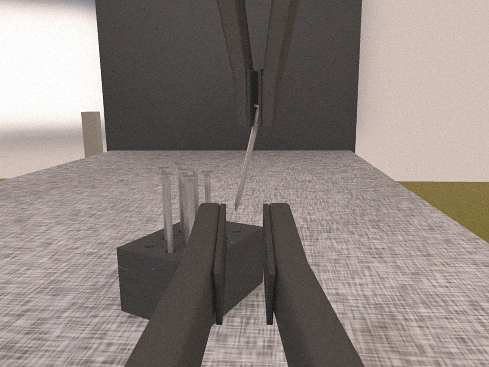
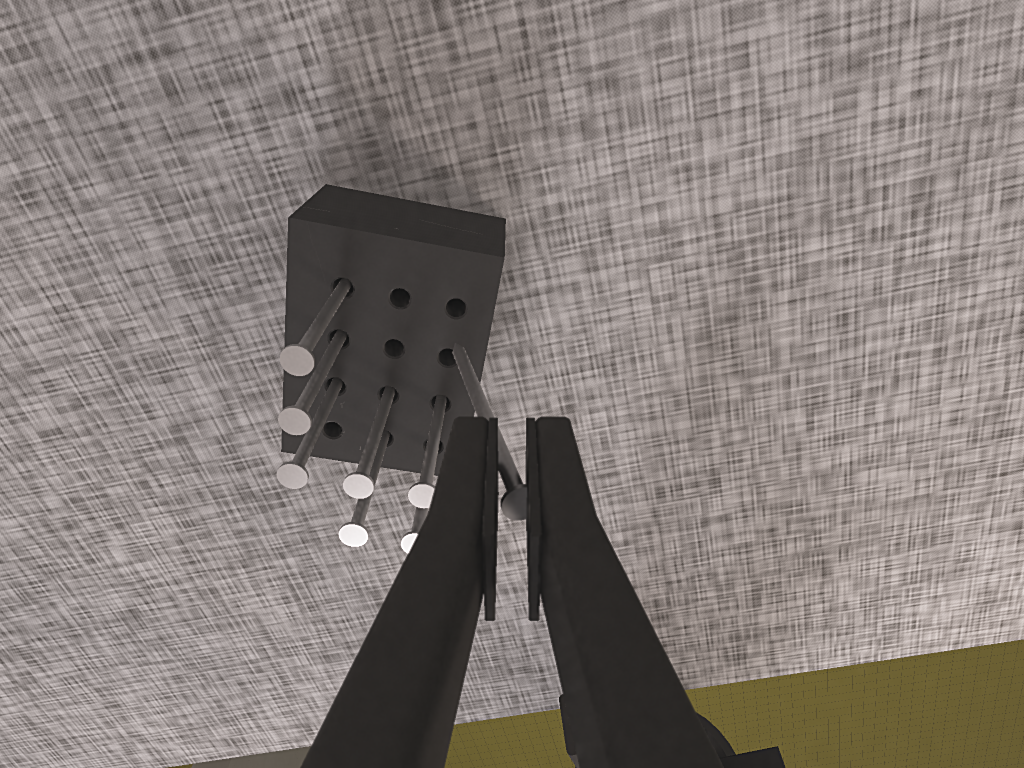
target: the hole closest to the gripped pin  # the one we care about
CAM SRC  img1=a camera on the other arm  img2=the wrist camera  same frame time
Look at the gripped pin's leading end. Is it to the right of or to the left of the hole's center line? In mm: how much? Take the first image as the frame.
0.6 mm left
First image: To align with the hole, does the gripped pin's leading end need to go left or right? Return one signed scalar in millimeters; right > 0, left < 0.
0.6
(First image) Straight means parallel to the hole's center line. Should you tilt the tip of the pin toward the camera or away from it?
toward
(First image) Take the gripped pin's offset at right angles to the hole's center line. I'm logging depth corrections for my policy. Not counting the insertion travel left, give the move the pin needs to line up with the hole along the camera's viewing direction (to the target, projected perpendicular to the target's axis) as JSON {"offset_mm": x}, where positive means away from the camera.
{"offset_mm": 4.1}
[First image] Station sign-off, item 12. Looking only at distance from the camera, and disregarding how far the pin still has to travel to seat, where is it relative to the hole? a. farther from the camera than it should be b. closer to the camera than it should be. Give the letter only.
b
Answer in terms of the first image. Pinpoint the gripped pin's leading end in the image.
(235, 211)
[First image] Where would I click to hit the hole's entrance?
(236, 231)
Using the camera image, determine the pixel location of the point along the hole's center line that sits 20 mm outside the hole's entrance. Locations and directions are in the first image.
(236, 201)
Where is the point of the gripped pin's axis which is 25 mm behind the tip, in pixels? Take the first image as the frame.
(244, 174)
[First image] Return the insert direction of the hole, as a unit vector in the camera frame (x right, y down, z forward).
[0.01, 0.98, 0.20]
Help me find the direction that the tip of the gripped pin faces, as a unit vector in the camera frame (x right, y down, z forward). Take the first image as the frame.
[-0.22, 0.94, 0.27]
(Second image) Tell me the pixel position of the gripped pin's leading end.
(455, 343)
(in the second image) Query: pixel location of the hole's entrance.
(455, 308)
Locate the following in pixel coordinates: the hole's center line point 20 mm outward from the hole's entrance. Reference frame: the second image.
(450, 338)
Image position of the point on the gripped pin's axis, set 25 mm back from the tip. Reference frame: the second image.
(474, 388)
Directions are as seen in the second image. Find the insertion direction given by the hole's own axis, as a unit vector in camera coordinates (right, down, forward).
[0.00, -0.48, 0.88]
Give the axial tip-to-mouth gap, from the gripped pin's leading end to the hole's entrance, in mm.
14.8
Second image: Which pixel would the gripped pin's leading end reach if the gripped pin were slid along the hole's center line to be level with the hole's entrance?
(459, 321)
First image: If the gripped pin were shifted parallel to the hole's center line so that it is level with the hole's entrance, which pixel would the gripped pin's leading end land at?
(235, 233)
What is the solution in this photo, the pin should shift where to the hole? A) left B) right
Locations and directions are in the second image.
A
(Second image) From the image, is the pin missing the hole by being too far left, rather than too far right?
No
